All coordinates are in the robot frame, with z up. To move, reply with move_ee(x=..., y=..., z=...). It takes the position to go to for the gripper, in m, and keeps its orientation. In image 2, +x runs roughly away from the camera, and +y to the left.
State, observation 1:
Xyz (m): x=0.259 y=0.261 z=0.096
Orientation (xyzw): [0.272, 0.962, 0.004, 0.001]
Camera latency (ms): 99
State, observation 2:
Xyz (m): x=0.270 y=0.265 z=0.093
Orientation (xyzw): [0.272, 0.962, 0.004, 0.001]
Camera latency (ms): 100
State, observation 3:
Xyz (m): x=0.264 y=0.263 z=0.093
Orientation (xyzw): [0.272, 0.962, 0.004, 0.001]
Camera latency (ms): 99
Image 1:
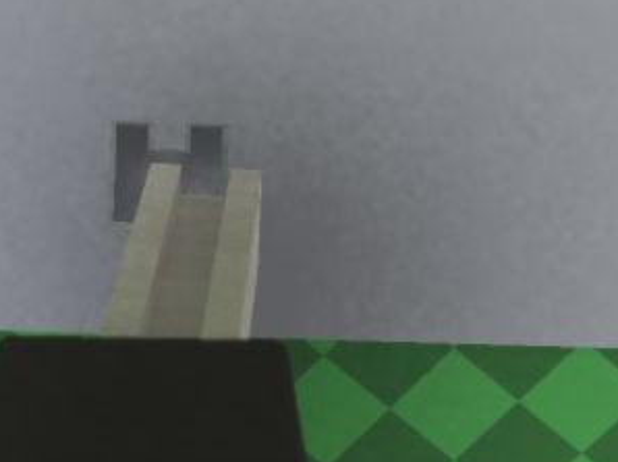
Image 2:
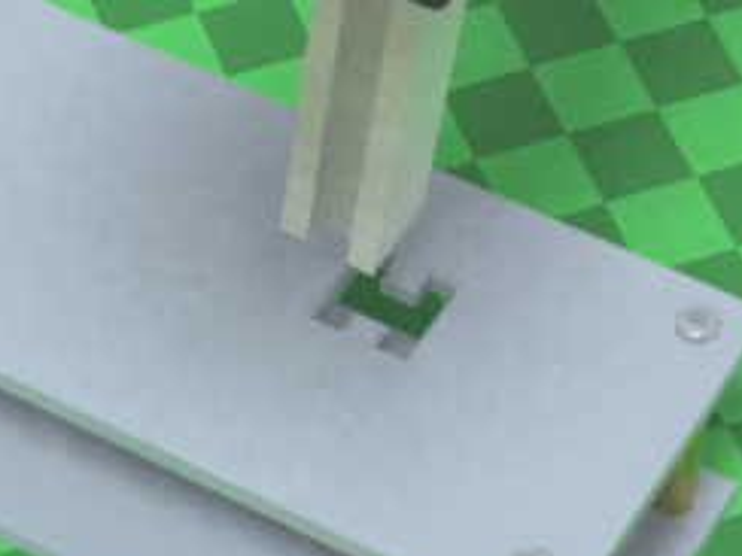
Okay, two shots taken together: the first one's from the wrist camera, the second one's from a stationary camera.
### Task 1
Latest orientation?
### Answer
[0.272, 0.962, 0.004, 0.001]

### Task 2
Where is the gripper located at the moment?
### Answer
x=0.264 y=0.263 z=0.093

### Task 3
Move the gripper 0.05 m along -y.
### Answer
move_ee(x=0.264, y=0.213, z=0.093)
